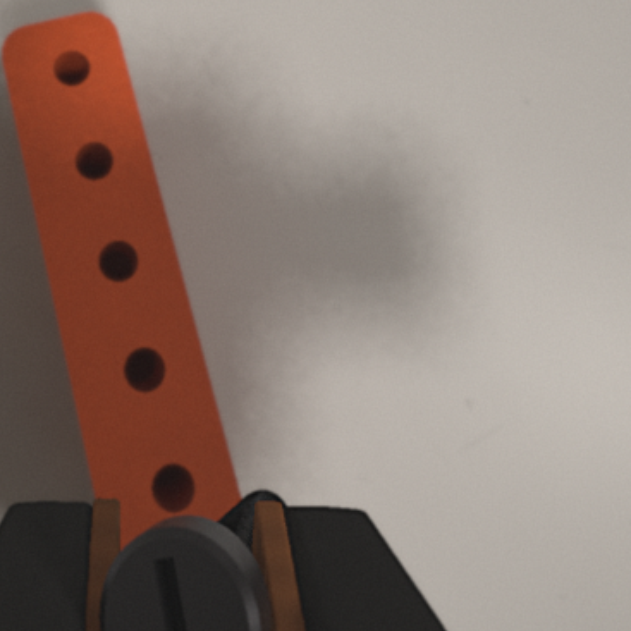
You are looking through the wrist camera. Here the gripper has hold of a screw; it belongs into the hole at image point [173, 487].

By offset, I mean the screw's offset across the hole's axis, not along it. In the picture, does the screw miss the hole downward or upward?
It misses upward in the picture.

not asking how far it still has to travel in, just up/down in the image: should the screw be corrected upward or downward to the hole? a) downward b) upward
a

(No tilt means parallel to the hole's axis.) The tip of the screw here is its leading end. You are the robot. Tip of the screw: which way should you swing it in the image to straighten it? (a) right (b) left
b

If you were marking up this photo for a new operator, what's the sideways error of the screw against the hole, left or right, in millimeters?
Right, 4.5 mm

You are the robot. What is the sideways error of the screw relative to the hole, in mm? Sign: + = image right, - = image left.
+4.5 mm

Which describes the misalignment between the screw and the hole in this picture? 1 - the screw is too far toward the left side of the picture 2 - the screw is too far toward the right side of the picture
2
